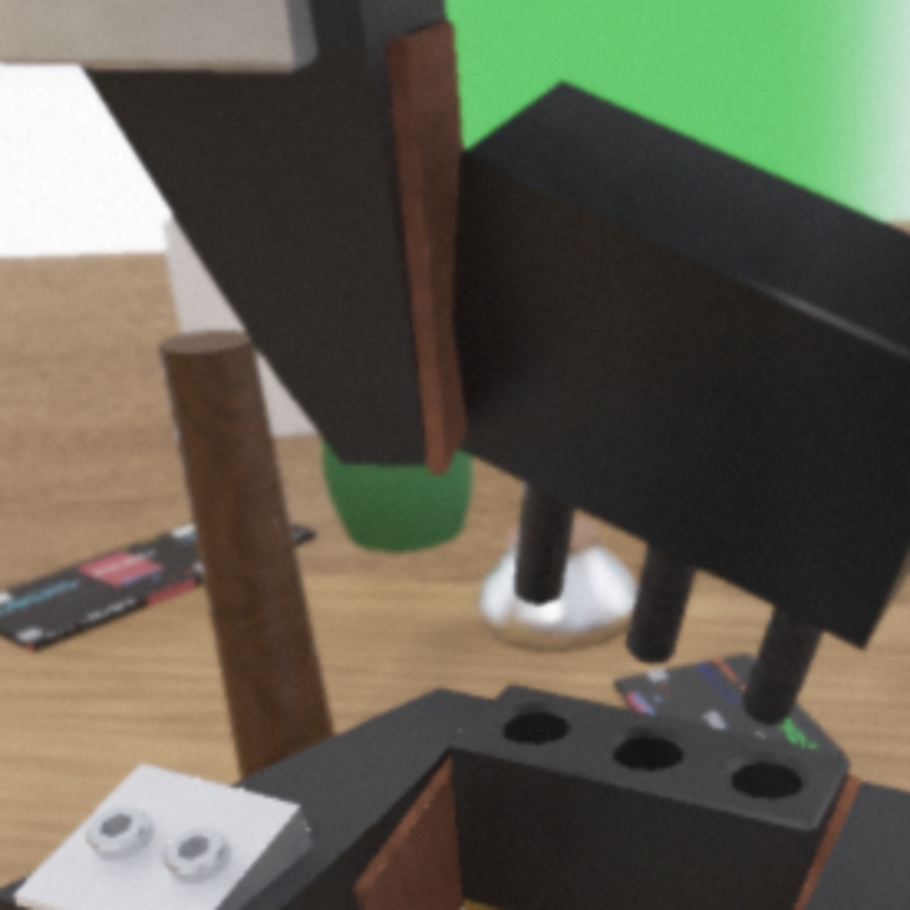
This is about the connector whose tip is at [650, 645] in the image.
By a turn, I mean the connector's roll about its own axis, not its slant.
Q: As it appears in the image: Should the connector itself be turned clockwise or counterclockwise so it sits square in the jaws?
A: Counterclockwise
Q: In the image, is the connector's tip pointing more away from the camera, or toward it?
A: Away
